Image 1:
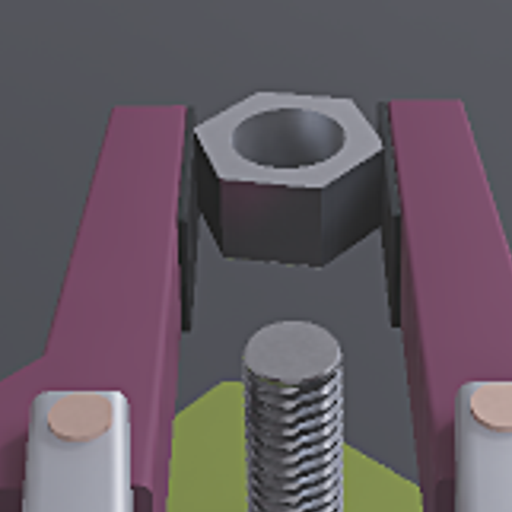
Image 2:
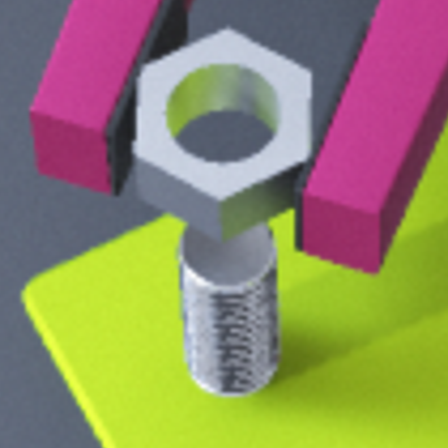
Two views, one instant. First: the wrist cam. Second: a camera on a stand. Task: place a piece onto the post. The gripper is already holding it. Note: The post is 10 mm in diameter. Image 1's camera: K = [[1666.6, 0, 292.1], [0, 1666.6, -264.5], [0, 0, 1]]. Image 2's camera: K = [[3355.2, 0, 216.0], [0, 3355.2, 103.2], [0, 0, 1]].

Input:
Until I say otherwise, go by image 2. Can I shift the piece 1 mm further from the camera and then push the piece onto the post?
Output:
No. That move goes the wrong way. Move the piece 1 mm nearer to the camera. Then guide it straight on.
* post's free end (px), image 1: [292, 349]
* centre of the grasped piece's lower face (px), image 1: [290, 216]
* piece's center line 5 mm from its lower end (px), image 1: [289, 170]
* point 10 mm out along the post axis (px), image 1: [290, 262]
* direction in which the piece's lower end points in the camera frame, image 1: [0.02, 0.96, 0.29]
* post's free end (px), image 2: [227, 246]
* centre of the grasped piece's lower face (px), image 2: [225, 158]
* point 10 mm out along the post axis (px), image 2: [224, 196]
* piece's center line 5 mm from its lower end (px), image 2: [224, 131]
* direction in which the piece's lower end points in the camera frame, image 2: [0.03, 0.51, 0.86]
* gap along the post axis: 16 mm
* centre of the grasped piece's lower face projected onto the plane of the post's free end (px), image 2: [229, 238]
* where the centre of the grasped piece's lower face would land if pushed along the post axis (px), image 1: [293, 355]
